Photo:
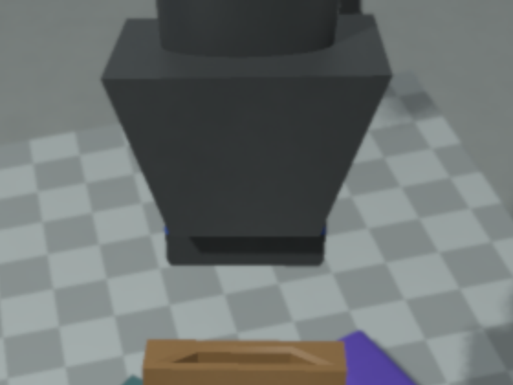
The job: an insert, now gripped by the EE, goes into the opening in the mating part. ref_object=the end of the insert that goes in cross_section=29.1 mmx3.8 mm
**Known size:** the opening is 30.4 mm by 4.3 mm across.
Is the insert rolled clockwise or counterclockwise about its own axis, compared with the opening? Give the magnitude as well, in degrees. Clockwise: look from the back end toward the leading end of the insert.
0 degrees

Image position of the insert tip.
x=244, y=261

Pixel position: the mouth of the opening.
x=244, y=354

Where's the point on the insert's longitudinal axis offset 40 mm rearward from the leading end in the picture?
x=246, y=35

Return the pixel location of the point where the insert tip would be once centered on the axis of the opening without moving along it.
x=244, y=261

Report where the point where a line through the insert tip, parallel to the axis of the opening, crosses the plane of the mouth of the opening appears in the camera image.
x=244, y=354
